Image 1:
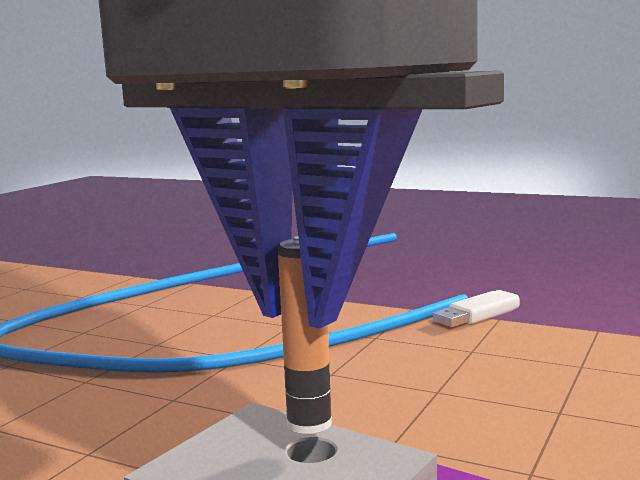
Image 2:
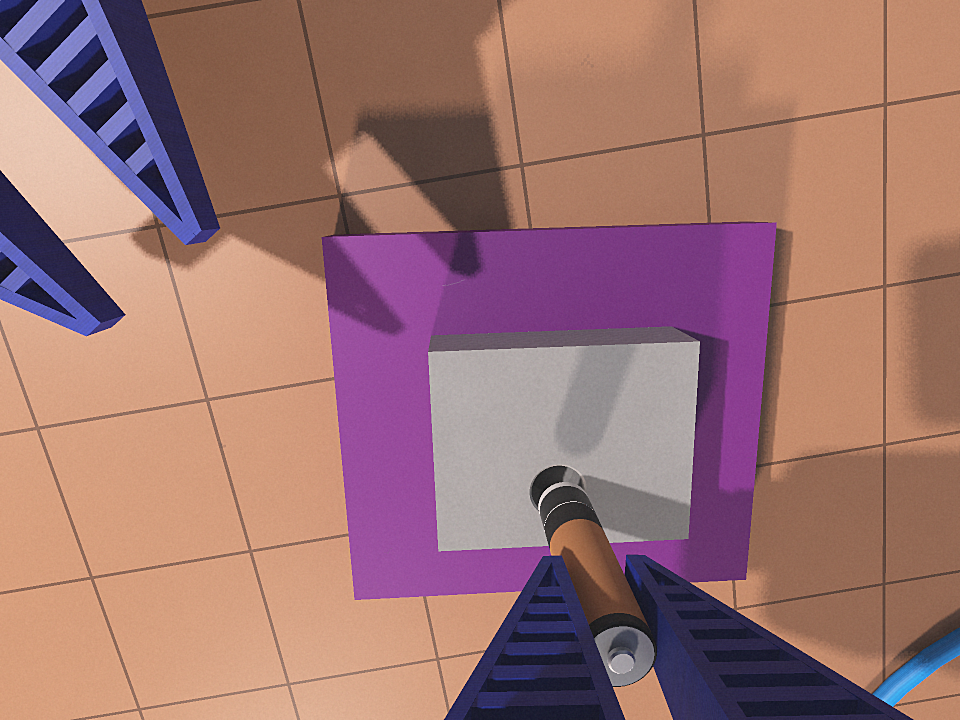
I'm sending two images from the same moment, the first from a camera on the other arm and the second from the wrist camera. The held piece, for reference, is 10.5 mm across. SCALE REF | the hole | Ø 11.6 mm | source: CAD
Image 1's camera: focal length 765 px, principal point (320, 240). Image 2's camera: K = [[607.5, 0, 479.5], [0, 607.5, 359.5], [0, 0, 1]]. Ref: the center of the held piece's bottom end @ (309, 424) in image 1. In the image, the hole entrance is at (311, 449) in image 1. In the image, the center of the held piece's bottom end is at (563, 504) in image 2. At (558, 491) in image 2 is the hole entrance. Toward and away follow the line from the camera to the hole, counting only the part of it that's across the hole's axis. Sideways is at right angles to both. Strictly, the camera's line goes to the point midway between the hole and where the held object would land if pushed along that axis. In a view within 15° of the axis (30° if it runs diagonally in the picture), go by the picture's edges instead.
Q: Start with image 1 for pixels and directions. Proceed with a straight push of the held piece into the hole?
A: Yes. It's lined up and straight, so guide it straight in.
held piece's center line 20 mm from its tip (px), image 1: (305, 344)
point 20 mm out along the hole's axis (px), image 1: (307, 370)
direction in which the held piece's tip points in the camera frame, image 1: [0.04, 0.97, 0.23]
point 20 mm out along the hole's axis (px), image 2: (576, 540)
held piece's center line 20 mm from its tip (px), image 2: (583, 558)
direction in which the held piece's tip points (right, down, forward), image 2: [-0.04, -0.24, 0.97]
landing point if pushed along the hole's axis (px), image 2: (558, 490)
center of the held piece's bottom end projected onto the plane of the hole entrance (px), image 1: (310, 449)
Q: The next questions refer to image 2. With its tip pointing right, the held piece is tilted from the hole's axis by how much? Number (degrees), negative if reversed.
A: 0.1
